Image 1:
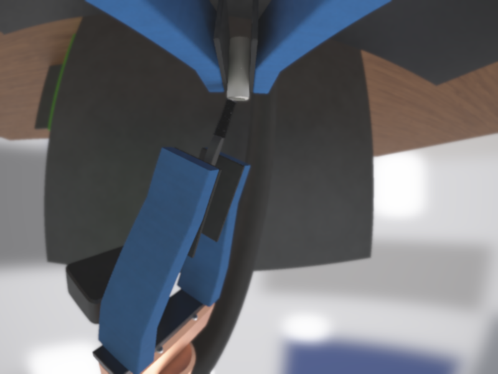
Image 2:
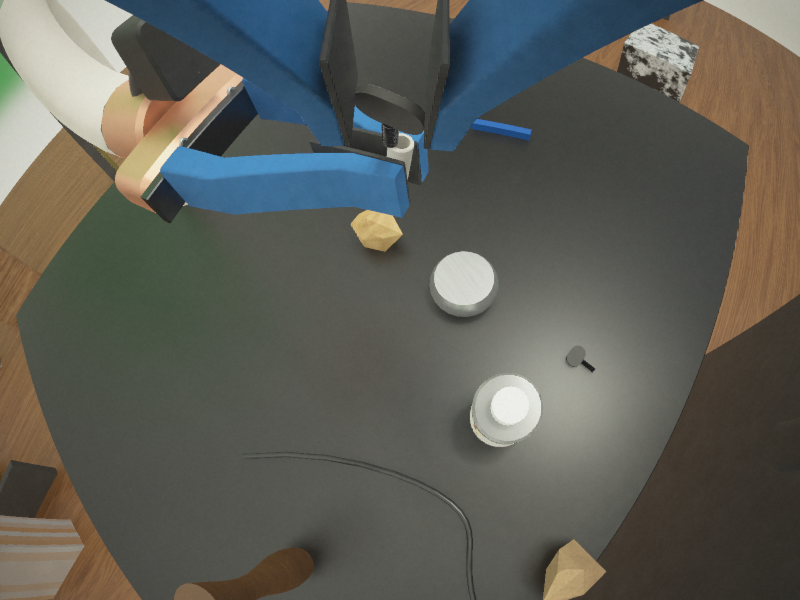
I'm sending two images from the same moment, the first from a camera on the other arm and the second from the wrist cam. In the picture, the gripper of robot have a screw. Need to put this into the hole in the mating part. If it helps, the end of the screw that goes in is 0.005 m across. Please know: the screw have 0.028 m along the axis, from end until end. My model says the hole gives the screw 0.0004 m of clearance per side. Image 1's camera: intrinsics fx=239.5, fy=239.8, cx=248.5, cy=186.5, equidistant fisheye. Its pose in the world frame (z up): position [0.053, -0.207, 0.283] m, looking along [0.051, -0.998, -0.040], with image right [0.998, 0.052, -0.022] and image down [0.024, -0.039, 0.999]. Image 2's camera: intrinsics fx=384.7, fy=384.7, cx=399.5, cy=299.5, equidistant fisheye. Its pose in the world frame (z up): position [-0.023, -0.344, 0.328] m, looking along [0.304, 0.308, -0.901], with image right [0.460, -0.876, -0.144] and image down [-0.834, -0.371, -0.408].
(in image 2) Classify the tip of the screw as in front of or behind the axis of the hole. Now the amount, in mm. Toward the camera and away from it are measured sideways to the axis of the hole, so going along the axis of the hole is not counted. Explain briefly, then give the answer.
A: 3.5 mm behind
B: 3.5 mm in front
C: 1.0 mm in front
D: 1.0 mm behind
Image 2: tip at (390, 141), hole at (401, 142)
Image 1: tip at (231, 100), hole at (237, 98)
Let g be the gap along the axis, d the offset away from image 2's camera, and s the offset to the right in image 2
s ≈ -3.3 mm
In image 2 it looks -0.2 mm out along the axis: 0.66 g + 0.75 d + 0.02 s = -0.2
In image 1 it looks 0.5 mm out along the axis: 0.99 g - 0.06 d + 0.13 s = 0.5
Solving: g = 0.9 mm, d = -1.0 mm
Answer: C

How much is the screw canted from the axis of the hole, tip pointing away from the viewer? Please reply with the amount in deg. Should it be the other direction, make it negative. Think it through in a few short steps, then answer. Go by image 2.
If it were straight, the screw would be seen about 41° from end-on
It's seen about 23° from end-on
Its tail end leans 41 - 23 = 18° toward the viewer, so its tip points away from the viewer
Answer: 18

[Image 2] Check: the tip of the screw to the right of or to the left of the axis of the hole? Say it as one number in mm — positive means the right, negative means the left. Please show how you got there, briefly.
Tip at (390, 141), hole at (401, 142)
Gap along the axis ≈ 0.9 mm
Pushed straight in, it lands at (390, 143)
Its miss has a component of 10.7 px to the left
Scale that way ≈ 3.23 px/mm
Offset = 10.7 / 3.23 = 3.3 mm
Answer: -3.3

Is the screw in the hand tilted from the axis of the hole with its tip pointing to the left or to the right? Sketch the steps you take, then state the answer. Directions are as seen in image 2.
Tip at (390, 141)
20 mm back along its center line: (390, 111)
If it were straight, that would be at (395, 94)
The difference has a component of 3.1 px to the left
At about 3.81 px/mm, that's 3.1 / 3.81 = 0.8 mm
Its tail end leans asin(0.8 / 20) = 2° that way, so its tip points to the right
Answer: right

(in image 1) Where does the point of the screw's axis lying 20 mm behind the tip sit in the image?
(214, 150)

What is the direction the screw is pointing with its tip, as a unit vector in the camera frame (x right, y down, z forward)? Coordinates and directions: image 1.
[0.34, -0.90, -0.27]

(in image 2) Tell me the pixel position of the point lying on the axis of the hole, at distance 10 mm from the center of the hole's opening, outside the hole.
(404, 120)

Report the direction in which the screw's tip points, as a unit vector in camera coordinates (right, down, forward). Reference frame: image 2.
[-0.02, -0.01, 1.00]

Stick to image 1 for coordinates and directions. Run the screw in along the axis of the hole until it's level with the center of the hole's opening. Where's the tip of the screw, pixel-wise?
(232, 97)

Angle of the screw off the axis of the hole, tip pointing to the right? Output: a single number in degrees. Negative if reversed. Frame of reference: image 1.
18
